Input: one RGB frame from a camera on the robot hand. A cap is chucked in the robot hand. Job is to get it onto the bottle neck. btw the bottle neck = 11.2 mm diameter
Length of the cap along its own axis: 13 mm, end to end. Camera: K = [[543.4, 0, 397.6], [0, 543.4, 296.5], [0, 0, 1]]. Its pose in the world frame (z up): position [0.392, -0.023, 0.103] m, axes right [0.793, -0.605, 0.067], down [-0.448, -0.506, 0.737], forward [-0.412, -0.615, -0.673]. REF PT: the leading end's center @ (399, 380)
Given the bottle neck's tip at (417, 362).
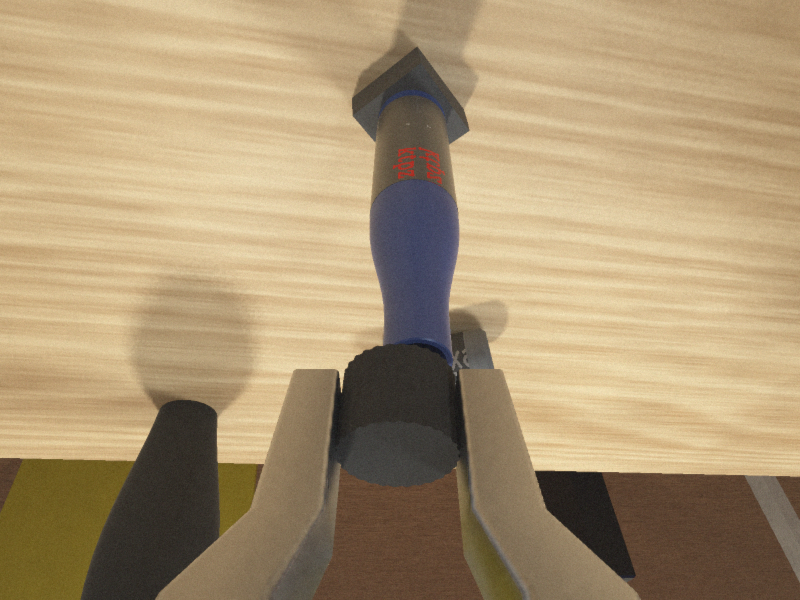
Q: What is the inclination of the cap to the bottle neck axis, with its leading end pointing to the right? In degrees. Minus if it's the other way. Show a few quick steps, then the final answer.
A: Leading end at (399, 380)
10 mm back along its center line: (397, 437)
If it were straight, that would be at (398, 436)
The difference has a component of 1.0 px to the left
At about 7.21 px/mm, that's 1.0 / 7.21 = 0.1 mm
Its back end leans asin(0.1 / 10) = 1° that way, so its leading end points to the right
Answer: 1

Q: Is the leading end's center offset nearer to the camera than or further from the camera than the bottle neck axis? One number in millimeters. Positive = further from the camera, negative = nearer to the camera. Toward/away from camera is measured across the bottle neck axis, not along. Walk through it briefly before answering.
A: Leading end at (399, 380), bottle neck at (417, 362)
Gap along the axis ≈ 4.0 mm
Pushed straight on, it lands at (399, 360)
Its miss has a component of 2.5 px nearer to the camera
Scale that way ≈ 4.2 px/mm
Offset = 2.5 / 4.2 = 0.6 mm
Answer: -0.6

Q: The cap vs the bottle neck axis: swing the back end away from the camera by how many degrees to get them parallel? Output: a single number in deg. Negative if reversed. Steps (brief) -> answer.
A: Leading end at (399, 380)
10 mm back along its center line: (397, 437)
If it were straight, that would be at (398, 436)
The difference has a component of 1.0 px further from the camera
At about 4.11 px/mm, that's 1.0 / 4.11 = 0.2 mm
Its back end leans asin(0.2 / 10) = 1° that way, so its leading end points nearer to the camera
Answer: -1

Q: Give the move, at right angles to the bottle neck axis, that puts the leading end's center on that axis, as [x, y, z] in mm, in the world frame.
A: [2.0, -2.2, 0.3]

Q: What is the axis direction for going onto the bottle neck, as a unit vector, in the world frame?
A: [0.00, -0.12, -0.99]

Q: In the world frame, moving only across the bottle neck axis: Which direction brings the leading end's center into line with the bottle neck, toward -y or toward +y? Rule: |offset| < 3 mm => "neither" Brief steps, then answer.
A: Move to the right ≈ 2.9 mm, along [0.80, -0.59, 0.07]
Move further from the camera ≈ 0.6 mm, along [-0.59, -0.80, 0.10]
y: 2.9 × -0.59 + 0.6 × -0.8 = -2.2 mm
Answer: neither

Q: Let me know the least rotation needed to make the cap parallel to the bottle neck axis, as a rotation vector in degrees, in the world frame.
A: [-1, 1, 0]

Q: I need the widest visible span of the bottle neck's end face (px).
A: 70 px

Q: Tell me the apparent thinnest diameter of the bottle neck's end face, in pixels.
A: 46 px

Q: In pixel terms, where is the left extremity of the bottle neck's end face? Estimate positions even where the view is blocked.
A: (382, 363)

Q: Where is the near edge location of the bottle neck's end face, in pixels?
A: (417, 338)

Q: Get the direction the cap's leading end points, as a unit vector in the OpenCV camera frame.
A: [0.02, -0.69, 0.73]

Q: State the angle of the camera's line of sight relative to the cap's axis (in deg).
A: 52 degrees
